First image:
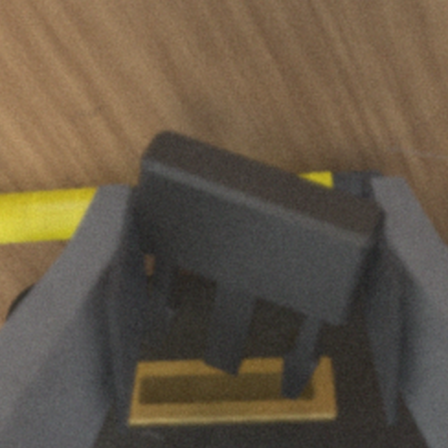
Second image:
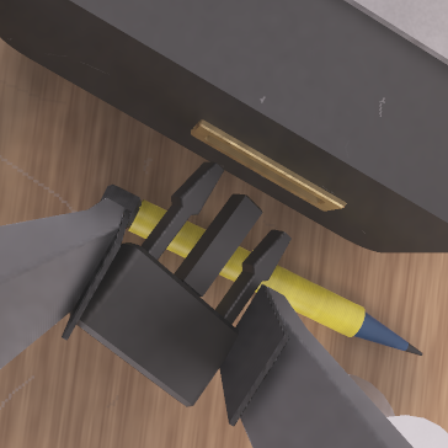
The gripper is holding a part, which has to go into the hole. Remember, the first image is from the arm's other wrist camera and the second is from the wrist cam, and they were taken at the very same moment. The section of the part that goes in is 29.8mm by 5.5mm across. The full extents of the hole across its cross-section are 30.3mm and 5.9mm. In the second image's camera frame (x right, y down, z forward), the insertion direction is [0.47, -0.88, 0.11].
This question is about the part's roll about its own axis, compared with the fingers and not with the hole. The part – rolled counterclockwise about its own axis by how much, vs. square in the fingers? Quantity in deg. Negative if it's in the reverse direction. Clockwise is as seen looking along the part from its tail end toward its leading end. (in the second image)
-21

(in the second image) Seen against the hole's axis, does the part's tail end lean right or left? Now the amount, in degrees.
left, 8 degrees

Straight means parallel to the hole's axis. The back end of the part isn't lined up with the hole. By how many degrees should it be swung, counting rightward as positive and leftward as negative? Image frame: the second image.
+8°

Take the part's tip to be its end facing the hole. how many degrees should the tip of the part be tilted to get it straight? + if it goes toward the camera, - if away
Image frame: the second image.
+7°

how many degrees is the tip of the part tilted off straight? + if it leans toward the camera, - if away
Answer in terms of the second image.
-7°

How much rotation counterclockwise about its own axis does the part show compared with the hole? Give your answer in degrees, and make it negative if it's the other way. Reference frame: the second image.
-20

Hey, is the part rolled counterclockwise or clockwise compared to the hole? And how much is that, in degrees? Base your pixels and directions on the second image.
clockwise, 20 degrees
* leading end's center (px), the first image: [225, 358]
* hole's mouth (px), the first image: [226, 387]
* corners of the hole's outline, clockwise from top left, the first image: [139, 376], [314, 370], [316, 399], [136, 405]
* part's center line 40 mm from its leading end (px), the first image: [259, 200]
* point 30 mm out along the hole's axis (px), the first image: [219, 267]
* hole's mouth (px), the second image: [265, 170]
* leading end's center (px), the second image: [248, 201]
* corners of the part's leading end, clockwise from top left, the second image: [203, 161], [215, 162], [292, 239], [278, 236]
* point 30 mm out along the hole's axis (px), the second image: [202, 289]
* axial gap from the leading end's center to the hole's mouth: 0.0079 m
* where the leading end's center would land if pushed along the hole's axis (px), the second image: [265, 170]
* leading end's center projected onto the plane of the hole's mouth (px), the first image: [226, 387]
